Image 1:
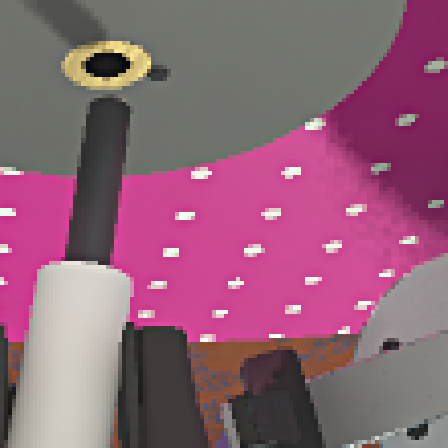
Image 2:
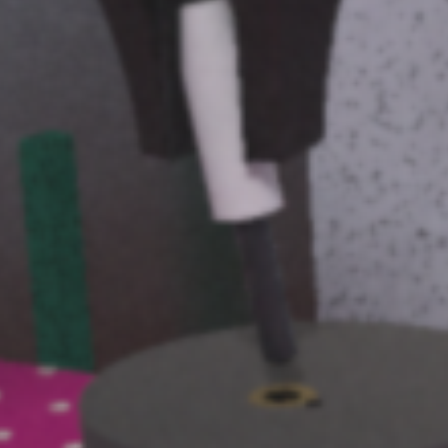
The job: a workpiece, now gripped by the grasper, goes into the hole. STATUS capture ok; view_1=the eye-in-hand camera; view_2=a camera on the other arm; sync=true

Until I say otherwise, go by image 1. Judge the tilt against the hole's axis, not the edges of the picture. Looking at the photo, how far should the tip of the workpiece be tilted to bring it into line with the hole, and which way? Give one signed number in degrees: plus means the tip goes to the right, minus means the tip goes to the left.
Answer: -9°
